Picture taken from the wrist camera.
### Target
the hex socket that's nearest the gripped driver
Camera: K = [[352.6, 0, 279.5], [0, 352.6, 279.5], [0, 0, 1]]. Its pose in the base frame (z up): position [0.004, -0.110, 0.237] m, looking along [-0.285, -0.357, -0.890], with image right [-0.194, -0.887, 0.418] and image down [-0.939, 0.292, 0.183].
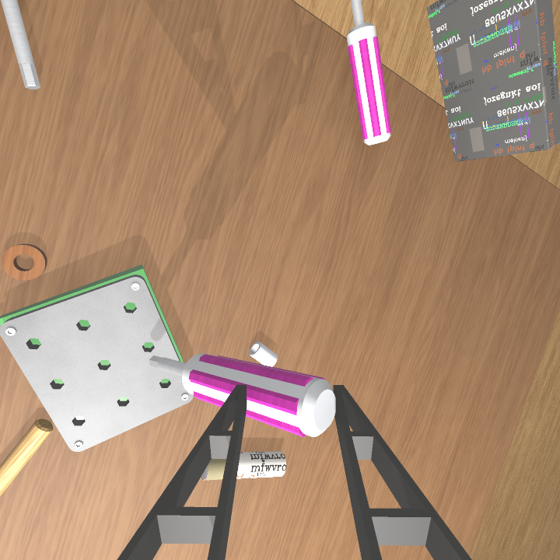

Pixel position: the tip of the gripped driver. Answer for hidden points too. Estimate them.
(153, 360)

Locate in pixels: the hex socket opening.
(148, 347)

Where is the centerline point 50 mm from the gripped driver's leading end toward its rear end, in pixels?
(206, 375)

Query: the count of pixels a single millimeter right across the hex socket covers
1.8

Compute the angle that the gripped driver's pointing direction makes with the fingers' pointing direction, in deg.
52 degrees

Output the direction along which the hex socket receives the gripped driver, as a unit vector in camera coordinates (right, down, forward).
[-0.33, -0.22, 0.92]

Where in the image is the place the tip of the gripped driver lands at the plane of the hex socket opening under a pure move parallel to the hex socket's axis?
(153, 352)

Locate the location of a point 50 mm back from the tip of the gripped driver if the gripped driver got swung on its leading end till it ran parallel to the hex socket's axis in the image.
(153, 409)

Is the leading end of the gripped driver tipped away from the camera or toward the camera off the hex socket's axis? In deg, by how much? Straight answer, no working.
away, 14 degrees

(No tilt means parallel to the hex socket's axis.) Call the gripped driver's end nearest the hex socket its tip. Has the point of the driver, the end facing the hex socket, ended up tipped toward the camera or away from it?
Away from it

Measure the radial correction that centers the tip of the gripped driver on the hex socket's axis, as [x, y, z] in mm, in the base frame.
[4.2, 2.0, -0.2]

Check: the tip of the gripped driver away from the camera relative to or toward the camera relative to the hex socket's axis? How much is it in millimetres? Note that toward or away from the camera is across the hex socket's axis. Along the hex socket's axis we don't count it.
away, 3.4 mm

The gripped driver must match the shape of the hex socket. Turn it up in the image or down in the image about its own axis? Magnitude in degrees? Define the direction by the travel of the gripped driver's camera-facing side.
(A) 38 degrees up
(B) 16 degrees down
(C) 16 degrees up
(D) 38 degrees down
B

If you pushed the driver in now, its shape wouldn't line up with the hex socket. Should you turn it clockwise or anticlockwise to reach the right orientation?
Turn it anticlockwise.

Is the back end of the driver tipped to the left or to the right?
right

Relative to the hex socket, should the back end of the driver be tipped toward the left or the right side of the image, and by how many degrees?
Toward the left side, 29 degrees

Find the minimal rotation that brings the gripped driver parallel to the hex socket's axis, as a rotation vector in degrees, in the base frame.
[-31, -4, 0]

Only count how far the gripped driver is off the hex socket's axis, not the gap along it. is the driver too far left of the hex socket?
no

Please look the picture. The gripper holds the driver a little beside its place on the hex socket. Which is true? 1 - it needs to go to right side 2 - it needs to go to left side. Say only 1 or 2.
2

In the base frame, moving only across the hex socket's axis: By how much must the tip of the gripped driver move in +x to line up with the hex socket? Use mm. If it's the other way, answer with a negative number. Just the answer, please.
4.2
